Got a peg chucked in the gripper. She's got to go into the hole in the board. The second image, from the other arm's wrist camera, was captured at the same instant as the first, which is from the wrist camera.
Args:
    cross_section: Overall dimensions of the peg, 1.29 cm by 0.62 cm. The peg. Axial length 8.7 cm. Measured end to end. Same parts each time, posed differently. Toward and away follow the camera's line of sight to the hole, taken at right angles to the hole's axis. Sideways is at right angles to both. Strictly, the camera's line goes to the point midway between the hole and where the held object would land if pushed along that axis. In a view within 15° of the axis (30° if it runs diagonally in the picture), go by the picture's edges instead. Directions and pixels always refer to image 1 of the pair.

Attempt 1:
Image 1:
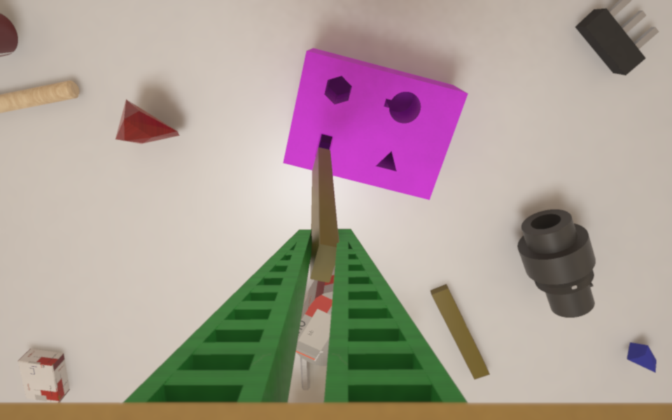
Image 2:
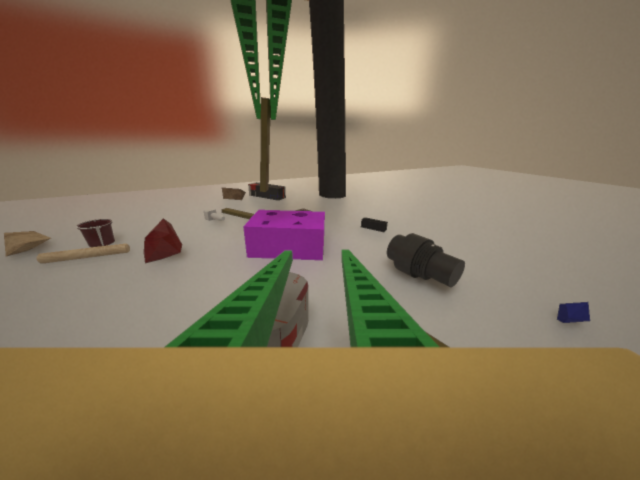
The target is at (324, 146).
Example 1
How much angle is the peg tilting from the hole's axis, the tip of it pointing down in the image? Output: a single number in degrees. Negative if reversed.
-4
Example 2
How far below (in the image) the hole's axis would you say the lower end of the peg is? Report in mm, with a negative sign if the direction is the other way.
-2
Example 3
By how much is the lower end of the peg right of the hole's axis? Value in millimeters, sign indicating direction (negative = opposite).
+1
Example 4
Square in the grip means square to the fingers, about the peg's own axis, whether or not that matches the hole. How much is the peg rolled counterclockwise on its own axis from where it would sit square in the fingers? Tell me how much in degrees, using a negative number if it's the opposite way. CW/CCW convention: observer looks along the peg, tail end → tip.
-16
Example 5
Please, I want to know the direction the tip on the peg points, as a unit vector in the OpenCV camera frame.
[-0.03, -0.46, 0.89]

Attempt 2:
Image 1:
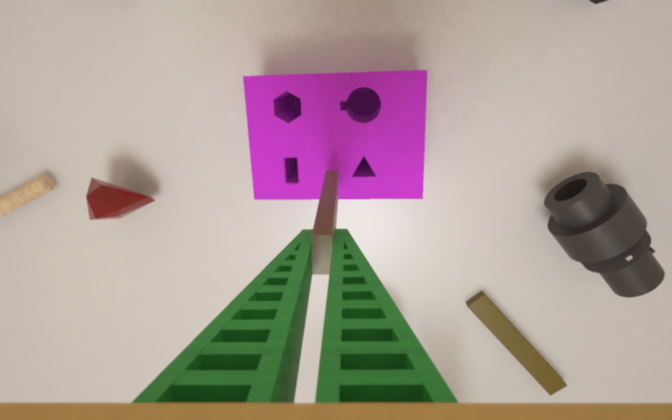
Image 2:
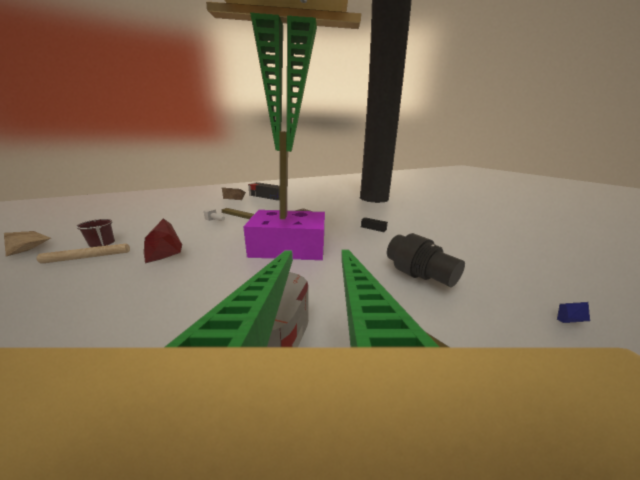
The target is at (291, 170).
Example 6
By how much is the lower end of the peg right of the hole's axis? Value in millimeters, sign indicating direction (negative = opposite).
+21
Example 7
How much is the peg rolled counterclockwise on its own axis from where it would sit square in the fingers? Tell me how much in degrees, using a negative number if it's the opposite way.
-1
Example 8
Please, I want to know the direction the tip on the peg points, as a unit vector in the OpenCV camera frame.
[0.04, -0.31, 0.95]

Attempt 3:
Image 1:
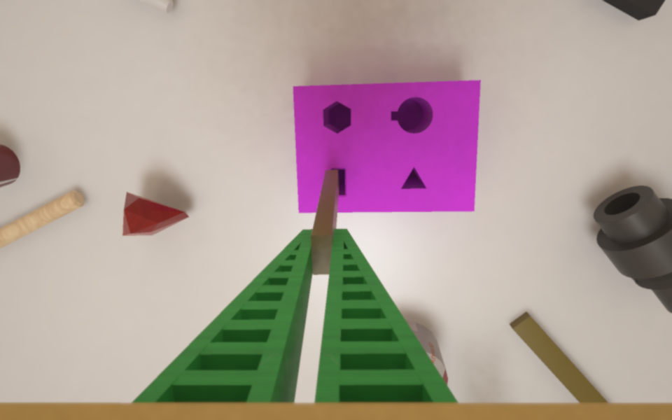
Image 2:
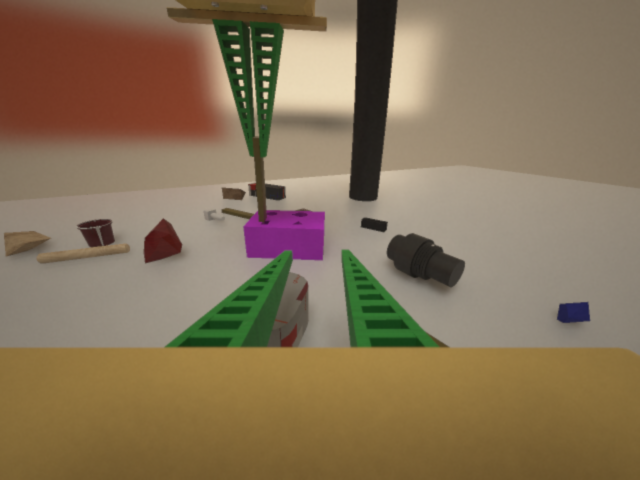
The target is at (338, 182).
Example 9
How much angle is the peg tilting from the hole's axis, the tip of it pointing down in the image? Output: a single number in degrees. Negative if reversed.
-5
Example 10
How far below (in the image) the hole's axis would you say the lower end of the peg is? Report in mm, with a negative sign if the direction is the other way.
0
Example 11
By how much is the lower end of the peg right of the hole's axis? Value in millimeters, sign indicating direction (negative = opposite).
-3
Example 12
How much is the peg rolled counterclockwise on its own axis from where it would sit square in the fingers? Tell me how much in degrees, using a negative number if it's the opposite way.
0
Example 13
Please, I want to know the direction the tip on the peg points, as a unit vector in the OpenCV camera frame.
[0.04, -0.31, 0.95]

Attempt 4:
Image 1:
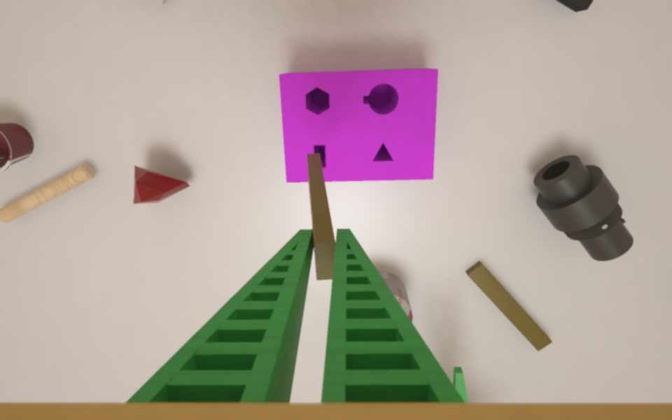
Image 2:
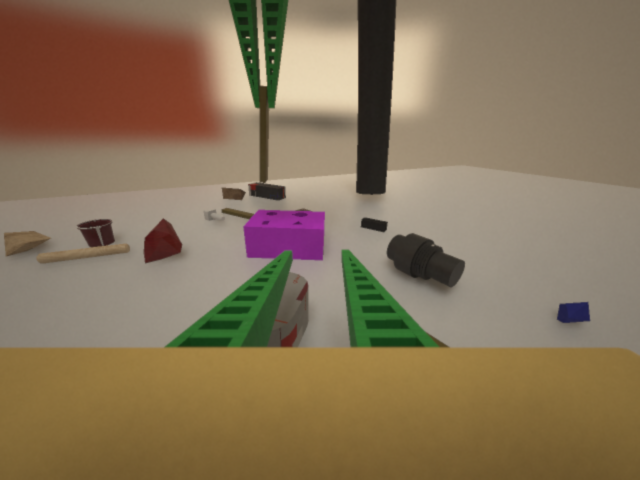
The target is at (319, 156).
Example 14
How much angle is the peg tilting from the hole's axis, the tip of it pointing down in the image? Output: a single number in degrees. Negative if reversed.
-6
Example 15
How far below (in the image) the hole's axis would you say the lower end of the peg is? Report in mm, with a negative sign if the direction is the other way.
-5
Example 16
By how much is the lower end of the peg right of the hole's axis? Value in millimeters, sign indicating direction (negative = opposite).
0
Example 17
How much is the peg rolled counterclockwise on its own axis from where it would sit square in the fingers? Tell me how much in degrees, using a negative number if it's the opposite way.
0
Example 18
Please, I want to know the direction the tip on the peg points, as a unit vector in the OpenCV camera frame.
[-0.08, -0.42, 0.90]
